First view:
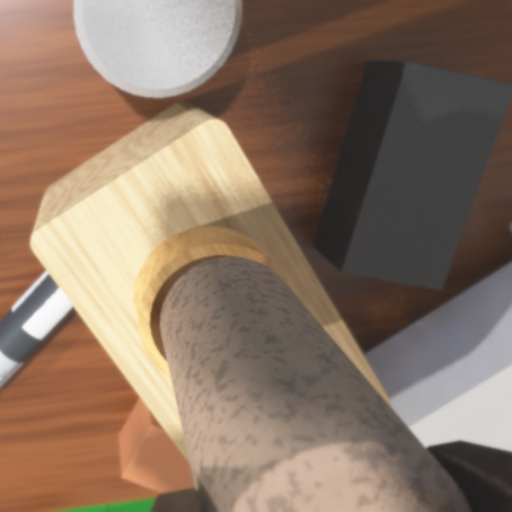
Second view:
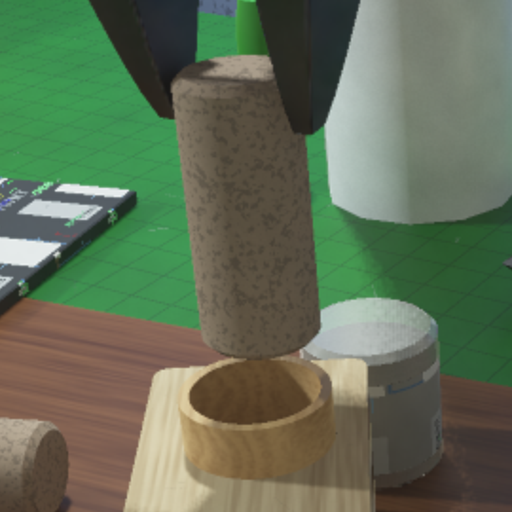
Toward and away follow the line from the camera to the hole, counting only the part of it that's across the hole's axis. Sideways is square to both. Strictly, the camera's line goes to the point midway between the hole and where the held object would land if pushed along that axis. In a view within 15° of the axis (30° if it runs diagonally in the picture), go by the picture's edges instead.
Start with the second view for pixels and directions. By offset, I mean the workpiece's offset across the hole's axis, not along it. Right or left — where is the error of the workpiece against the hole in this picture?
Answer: Right
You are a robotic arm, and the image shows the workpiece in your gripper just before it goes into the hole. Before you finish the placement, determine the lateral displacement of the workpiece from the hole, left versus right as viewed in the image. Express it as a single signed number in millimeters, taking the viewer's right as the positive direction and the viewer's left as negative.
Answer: +2.9 mm
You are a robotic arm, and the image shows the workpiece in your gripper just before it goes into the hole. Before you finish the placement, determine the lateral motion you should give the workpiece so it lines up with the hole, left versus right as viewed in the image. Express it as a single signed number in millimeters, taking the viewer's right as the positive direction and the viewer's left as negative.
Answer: -2.9 mm
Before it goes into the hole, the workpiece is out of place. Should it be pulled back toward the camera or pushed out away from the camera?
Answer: Pulled back
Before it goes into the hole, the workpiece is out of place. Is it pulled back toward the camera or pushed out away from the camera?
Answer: Pushed out
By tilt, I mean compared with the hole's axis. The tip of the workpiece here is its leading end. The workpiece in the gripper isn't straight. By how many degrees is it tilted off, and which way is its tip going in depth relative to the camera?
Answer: 2.2°, tip toward the camera
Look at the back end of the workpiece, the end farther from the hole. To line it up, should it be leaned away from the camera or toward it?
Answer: Toward it
